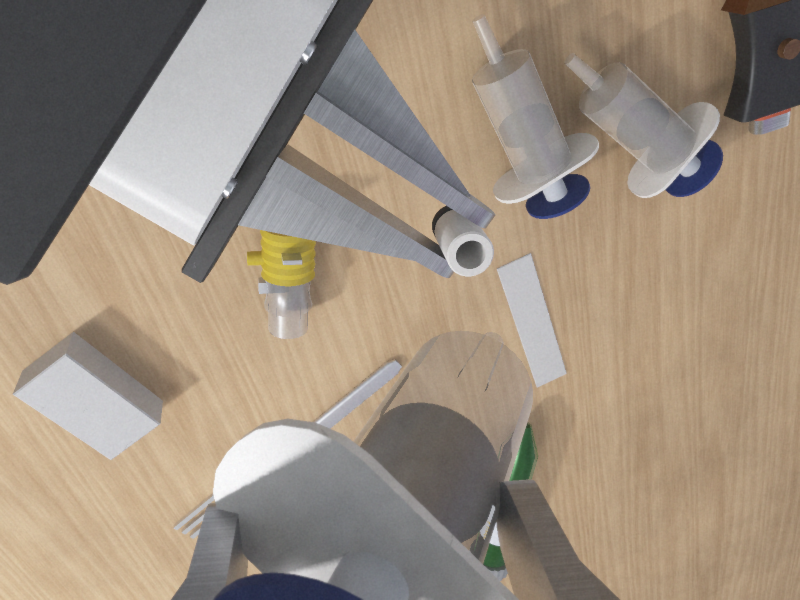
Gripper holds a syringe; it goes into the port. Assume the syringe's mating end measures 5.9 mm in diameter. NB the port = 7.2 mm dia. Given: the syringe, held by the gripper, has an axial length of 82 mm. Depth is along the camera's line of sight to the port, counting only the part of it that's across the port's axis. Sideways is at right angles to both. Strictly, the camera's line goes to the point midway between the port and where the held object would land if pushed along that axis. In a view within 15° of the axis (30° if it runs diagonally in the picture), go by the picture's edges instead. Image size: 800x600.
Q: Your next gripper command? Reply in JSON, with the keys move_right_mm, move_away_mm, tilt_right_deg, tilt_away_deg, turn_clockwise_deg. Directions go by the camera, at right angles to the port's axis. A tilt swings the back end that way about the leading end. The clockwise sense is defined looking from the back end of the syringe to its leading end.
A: {"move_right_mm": 5.1, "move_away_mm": -8.4, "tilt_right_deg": 22, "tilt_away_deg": 15, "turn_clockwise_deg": 0}
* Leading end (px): (492, 342)
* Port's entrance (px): (470, 254)
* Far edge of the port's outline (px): (477, 267)
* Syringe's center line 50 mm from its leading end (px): (417, 492)
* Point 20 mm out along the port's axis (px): (491, 289)
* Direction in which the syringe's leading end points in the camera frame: [0.33, -0.37, 0.87]
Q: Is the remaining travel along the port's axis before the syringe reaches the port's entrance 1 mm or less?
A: No
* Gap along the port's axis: 0.0250 m
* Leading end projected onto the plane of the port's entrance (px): (467, 292)
